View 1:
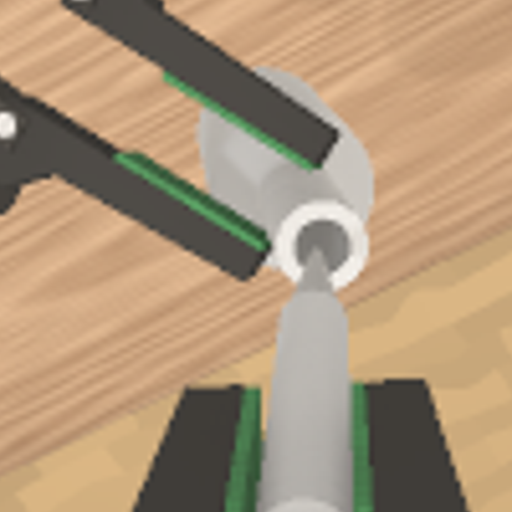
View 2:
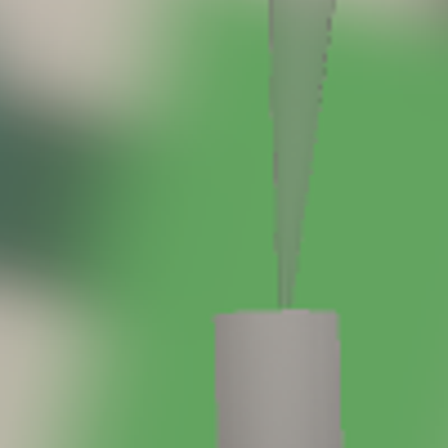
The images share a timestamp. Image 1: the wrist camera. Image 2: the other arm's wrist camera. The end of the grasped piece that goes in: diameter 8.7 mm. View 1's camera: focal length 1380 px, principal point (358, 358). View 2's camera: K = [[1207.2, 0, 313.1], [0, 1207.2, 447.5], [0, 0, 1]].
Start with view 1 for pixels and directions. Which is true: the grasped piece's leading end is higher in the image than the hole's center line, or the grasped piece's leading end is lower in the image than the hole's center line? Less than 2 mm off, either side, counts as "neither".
neither
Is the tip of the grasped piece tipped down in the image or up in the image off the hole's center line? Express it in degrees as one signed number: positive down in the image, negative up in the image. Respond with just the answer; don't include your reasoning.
-1.1
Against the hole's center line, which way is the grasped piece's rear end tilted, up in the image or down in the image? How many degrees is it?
1.1° down
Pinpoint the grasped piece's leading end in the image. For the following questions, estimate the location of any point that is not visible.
(316, 252)
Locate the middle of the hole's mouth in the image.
(322, 247)
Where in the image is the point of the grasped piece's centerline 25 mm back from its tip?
(314, 292)
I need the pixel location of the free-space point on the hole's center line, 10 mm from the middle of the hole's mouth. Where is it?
(329, 260)
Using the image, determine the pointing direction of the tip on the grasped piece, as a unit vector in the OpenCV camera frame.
[-0.02, -0.32, 0.95]
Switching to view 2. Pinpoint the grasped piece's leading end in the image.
(285, 306)
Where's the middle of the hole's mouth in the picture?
(276, 315)
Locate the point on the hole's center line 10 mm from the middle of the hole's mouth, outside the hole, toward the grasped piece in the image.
(274, 237)
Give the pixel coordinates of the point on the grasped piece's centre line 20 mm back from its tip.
(293, 148)
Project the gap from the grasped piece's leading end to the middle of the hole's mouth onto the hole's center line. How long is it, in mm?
1.1 mm
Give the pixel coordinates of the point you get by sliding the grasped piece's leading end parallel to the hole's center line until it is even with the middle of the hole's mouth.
(285, 314)
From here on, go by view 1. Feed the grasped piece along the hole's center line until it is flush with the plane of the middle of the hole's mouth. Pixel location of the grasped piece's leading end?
(315, 250)
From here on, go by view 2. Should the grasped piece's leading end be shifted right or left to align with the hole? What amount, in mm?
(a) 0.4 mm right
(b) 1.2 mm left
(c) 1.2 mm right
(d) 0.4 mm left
b
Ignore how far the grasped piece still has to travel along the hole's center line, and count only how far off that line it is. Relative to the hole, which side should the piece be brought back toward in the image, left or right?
Left
